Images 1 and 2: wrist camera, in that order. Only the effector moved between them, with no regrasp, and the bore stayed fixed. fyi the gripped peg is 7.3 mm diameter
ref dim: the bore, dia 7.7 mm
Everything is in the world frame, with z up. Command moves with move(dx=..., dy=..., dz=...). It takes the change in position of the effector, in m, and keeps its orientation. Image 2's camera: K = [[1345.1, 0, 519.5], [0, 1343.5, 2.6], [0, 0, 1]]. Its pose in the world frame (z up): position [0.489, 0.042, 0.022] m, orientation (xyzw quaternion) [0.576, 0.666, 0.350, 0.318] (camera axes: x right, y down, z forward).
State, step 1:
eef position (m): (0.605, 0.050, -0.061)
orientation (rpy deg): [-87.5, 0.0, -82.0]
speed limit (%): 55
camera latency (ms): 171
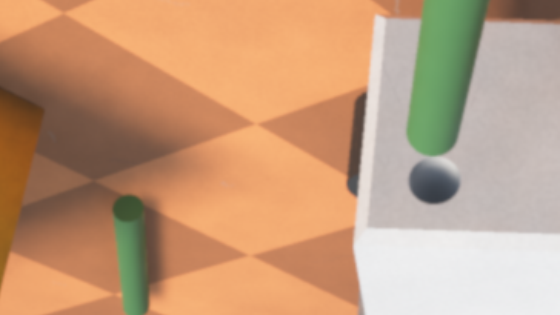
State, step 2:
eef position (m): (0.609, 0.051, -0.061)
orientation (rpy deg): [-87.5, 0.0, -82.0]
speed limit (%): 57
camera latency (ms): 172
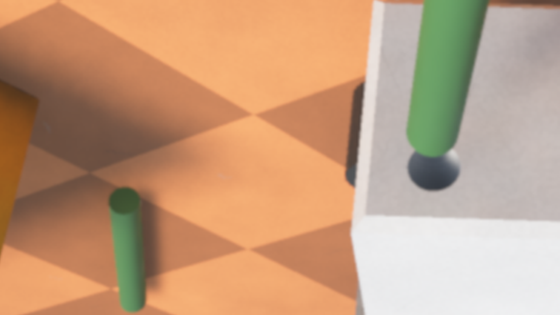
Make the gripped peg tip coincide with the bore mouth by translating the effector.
move(dx=0.008, dy=0.001, dz=0.002)
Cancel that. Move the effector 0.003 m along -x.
move(dx=-0.003, dy=0.000, dz=0.000)
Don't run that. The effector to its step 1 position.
move(dx=-0.004, dy=-0.001, dz=0.000)
